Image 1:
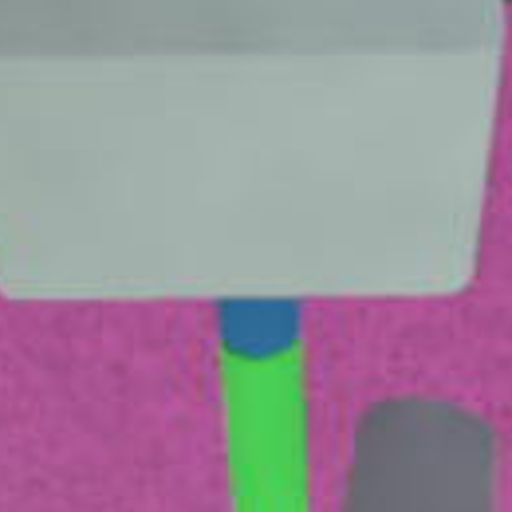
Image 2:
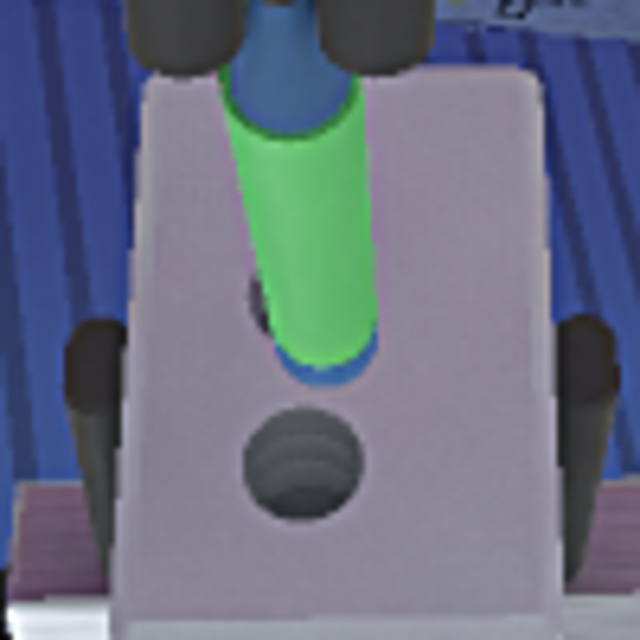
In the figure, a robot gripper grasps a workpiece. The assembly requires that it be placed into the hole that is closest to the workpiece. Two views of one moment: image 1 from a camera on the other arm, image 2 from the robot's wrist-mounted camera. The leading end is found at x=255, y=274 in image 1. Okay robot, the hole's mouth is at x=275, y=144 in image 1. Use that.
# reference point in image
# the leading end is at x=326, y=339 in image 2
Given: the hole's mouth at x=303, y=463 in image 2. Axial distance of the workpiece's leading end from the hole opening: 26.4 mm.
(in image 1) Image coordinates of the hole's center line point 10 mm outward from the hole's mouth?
x=277, y=199
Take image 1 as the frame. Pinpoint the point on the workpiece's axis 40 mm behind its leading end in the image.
x=268, y=489
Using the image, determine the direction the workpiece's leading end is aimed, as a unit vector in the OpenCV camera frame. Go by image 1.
[-0.01, -0.83, -0.56]
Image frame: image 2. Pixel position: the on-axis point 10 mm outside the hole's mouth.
x=300, y=422
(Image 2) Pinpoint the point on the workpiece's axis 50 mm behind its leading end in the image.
x=303, y=170
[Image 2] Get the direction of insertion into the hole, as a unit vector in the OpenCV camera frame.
[-0.04, 0.59, 0.81]
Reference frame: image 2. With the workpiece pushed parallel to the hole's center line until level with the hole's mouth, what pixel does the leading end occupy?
x=331, y=455
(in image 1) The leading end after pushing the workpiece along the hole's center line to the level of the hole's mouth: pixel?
x=246, y=138
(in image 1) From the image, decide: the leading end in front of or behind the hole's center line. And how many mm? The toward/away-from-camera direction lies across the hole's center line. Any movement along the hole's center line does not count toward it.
behind, 1 mm
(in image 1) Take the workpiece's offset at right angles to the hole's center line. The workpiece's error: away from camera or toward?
Away from the camera.
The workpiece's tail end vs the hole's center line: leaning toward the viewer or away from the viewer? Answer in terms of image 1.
toward
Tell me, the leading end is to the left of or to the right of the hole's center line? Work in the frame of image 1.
left
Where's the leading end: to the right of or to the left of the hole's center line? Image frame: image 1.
left
